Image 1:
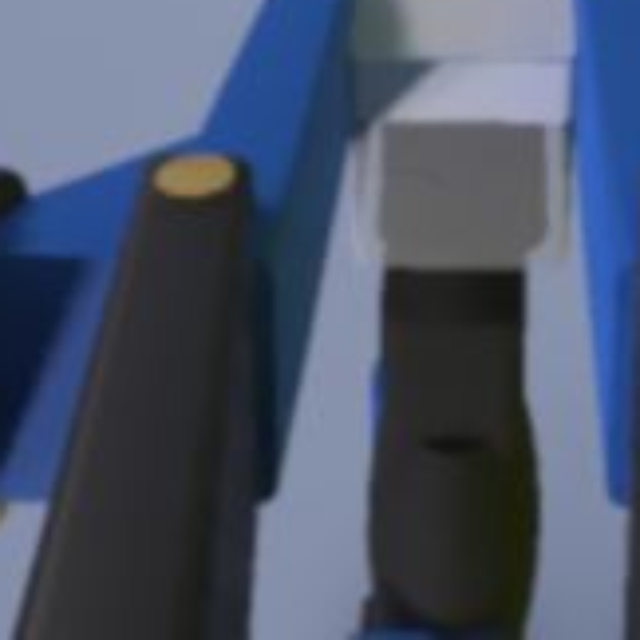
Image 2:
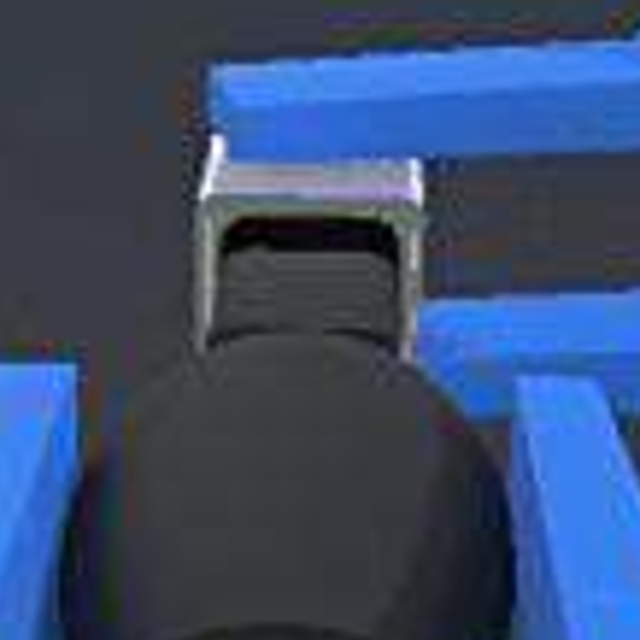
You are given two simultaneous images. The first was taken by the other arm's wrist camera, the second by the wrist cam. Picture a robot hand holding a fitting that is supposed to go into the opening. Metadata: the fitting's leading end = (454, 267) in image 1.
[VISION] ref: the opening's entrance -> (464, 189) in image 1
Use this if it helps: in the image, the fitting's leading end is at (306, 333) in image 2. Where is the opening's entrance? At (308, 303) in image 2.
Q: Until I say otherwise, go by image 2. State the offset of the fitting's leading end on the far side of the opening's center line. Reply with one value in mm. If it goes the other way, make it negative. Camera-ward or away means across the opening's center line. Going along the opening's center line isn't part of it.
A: -0.9
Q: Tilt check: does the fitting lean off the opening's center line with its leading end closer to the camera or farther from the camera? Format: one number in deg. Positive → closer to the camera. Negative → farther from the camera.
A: 0
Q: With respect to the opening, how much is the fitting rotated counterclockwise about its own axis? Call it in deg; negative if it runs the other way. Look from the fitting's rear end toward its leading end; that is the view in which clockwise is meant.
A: 0
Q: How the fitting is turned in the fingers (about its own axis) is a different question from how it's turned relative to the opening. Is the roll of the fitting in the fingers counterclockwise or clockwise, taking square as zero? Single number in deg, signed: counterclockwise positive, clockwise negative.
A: 0
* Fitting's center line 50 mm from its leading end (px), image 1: (454, 580)
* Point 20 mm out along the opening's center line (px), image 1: (463, 334)
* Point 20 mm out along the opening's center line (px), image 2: (303, 385)
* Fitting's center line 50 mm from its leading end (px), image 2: (285, 614)
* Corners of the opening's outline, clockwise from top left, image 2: (224, 219), (397, 223), (391, 386), (222, 382)
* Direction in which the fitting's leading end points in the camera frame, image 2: [0.00, -0.25, 0.97]
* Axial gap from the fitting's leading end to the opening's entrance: 10.4 mm
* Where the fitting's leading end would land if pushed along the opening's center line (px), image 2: (309, 293)
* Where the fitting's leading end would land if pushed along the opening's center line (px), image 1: (454, 189)
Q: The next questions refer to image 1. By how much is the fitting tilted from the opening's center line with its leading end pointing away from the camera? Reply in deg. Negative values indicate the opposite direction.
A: 0
